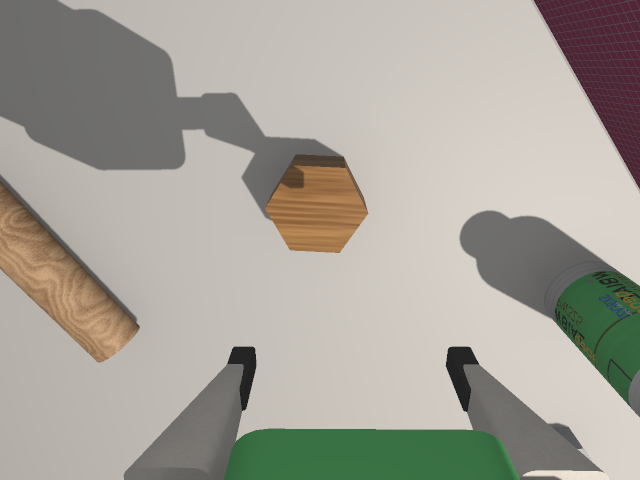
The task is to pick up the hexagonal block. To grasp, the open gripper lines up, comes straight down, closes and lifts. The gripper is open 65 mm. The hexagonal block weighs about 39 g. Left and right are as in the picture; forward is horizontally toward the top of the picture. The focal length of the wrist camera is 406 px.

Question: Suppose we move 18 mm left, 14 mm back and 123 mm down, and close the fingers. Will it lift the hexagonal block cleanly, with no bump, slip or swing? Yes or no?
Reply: No

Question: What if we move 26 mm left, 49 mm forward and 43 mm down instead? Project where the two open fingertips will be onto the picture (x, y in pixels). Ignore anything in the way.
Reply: [200, 184] and [365, 182]

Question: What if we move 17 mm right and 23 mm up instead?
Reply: [302, 408] and [528, 409]

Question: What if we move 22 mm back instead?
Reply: [259, 404] and [439, 404]
